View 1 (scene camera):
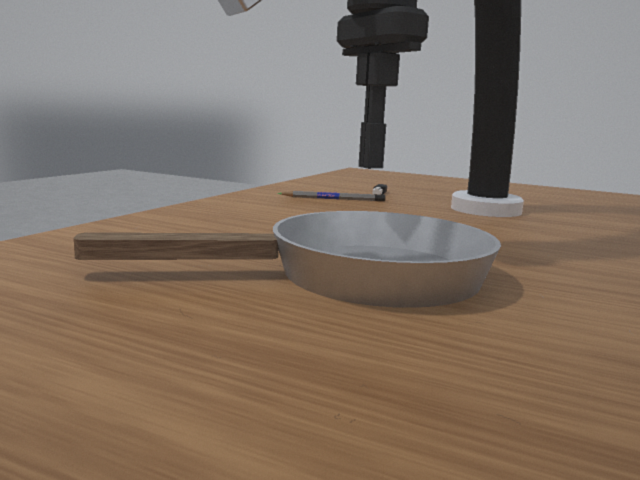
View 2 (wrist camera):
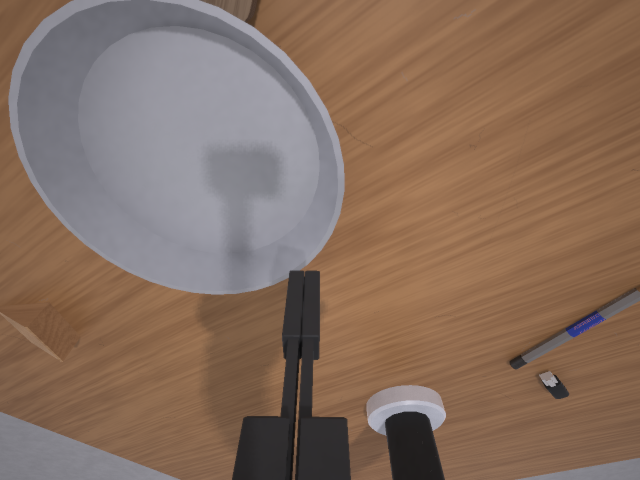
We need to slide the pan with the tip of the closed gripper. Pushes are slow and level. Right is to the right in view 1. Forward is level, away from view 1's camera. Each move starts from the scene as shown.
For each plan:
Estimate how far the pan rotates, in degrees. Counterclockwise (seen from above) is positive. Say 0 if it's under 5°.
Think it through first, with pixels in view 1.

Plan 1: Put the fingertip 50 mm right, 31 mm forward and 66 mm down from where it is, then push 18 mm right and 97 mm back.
Center of mass: (368, 260)
Path: (416, 236) to (460, 266)
Looking along the push, its line passes 72 mm left of the center of mass.
Pushing on the left turns it clockwise.
Answer: -34

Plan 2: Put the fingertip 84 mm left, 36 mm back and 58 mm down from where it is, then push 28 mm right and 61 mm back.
Center of mass: (368, 260)
Path: (268, 238) to (299, 259)
Looking along the push, its line passes 58 mm right of the center of mass.
Pushing on the right turns it counterclockwise.
Answer: 27

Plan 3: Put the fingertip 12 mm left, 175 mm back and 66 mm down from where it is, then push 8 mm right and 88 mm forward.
Center of mass: (368, 260)
Path: (368, 312) to (369, 270)
Looking along the push, its line passes 1 mm right of the center of mass.
That leaves almost no lever to turn it.
Answer: 0
